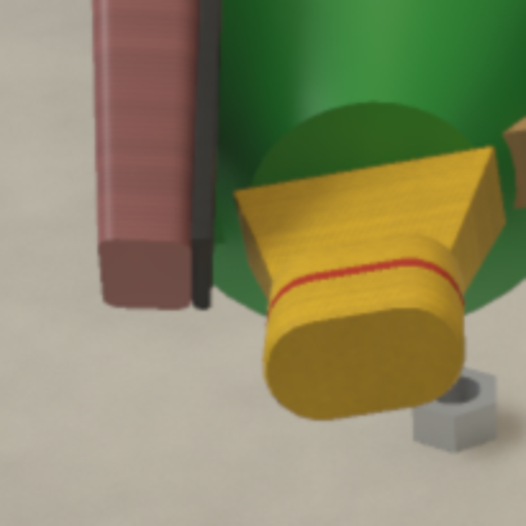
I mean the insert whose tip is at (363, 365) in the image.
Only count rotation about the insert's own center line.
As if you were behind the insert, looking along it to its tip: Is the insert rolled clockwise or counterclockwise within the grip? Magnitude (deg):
14° clockwise
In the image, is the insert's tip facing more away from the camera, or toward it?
Toward
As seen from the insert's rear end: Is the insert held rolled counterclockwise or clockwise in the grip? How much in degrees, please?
14° clockwise
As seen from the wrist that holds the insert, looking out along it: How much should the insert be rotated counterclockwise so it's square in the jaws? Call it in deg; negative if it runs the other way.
14
